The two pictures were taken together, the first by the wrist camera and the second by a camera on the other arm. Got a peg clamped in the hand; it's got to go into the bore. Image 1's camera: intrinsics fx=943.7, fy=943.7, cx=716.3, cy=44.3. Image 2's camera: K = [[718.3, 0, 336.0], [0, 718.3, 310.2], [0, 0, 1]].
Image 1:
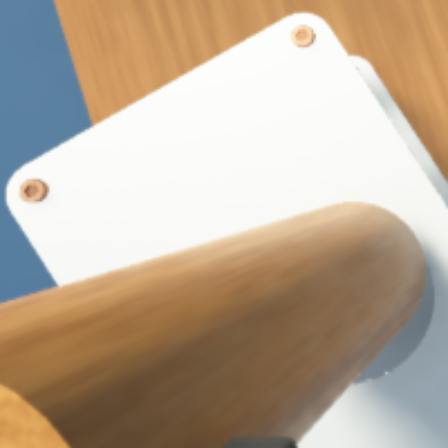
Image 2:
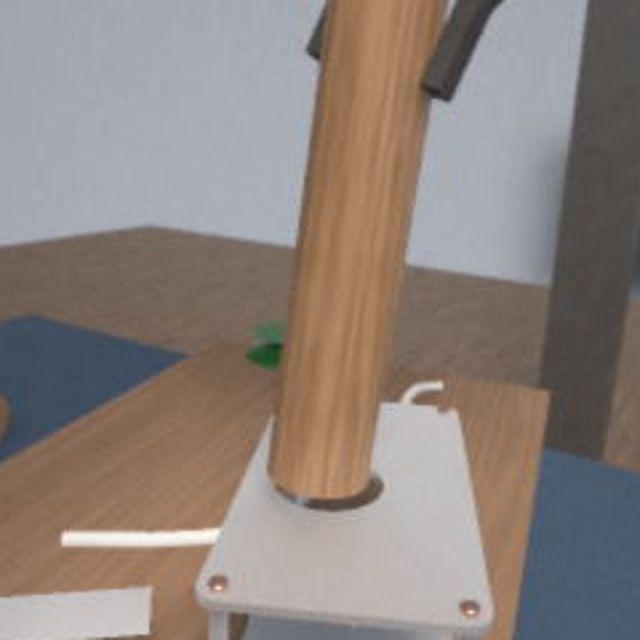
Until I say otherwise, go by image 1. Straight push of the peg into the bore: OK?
No. Swing the peg's tail end 3.3° right and 4.6° up in the image, pivoting on its tip. Shift the peg 5.7 mm down in the image. Then push it straight in.

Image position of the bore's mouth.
(352, 301)

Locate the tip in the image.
(349, 276)

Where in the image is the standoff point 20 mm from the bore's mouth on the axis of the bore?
(334, 311)

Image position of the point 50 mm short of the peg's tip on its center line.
(272, 325)

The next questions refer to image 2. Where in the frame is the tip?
(317, 473)

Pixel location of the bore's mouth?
(329, 482)

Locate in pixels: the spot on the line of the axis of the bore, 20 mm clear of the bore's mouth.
(332, 422)

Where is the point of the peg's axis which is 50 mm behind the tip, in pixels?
(341, 313)

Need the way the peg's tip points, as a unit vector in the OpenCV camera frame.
[-0.14, 0.96, 0.23]

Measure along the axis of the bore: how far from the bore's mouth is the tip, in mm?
5.4 mm

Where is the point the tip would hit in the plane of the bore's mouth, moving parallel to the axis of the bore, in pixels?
(316, 489)

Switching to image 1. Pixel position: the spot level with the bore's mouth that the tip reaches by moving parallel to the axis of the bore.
(354, 274)

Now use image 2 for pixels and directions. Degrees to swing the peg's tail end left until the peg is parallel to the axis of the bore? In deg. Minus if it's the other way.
5.5
